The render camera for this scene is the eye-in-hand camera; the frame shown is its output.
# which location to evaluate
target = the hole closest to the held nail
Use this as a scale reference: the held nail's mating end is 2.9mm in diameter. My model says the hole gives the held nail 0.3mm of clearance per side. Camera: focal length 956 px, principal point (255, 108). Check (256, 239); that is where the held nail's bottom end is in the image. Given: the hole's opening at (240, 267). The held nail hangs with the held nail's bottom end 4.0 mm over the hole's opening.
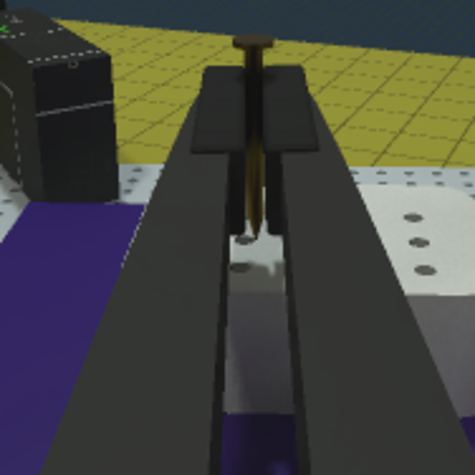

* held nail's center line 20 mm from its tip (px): (254, 123)
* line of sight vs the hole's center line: 62°
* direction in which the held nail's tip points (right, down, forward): [0.01, 0.95, 0.32]
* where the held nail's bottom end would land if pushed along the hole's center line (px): (256, 261)
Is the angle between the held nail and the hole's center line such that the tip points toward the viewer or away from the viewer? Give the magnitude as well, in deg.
0°
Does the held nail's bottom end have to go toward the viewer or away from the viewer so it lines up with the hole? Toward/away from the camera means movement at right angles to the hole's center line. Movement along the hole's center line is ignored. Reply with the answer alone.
toward
